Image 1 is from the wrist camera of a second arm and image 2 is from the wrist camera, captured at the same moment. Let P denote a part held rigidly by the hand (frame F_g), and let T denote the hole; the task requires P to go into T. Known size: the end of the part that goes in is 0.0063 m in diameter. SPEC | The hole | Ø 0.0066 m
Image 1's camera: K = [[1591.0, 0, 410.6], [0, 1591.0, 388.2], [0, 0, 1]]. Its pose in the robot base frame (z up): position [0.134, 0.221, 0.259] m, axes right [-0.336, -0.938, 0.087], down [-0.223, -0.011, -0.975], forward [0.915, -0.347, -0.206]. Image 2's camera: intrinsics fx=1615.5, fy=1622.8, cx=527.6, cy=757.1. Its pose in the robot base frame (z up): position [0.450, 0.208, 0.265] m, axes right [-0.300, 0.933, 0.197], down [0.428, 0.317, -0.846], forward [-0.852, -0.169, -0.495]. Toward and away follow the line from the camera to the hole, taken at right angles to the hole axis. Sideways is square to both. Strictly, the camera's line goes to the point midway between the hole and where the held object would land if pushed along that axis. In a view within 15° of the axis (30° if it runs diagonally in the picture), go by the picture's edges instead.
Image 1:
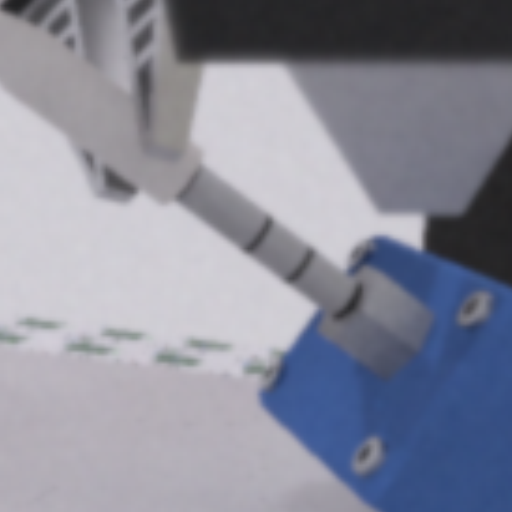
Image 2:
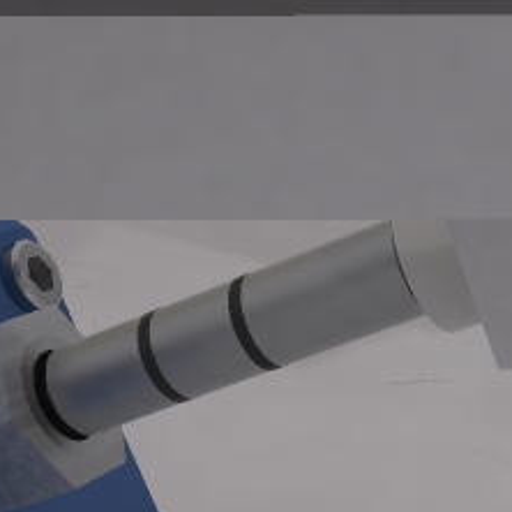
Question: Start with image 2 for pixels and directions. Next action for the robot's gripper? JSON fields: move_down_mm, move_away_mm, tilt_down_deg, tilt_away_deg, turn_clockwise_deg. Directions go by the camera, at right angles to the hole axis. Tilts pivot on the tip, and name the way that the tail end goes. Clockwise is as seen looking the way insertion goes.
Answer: {"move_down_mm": 0.0, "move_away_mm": 0.0, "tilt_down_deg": 0, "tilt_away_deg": 0, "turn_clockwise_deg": 0}
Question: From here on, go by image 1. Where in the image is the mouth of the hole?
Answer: [347, 301]
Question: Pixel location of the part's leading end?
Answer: [347, 301]
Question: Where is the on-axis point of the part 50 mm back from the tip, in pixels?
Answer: [61, 87]
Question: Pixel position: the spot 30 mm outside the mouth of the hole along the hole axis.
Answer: [182, 178]
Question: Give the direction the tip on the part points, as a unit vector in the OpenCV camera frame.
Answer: [0.74, 0.54, 0.40]
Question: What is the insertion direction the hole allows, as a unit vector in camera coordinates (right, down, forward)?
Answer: [0.74, 0.54, 0.40]
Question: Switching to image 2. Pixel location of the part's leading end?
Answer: [67, 395]
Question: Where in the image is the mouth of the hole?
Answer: [65, 395]
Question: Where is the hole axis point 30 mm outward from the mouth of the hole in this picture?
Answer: [428, 259]
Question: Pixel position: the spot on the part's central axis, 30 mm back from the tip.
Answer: [431, 258]
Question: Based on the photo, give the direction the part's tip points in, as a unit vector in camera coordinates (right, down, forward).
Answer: [-0.89, 0.20, 0.41]
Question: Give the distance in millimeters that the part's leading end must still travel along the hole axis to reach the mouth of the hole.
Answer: 0.2 mm
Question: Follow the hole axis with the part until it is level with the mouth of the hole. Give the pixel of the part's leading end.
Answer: [65, 395]
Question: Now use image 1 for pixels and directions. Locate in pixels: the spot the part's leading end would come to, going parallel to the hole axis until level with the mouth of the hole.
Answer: [347, 301]
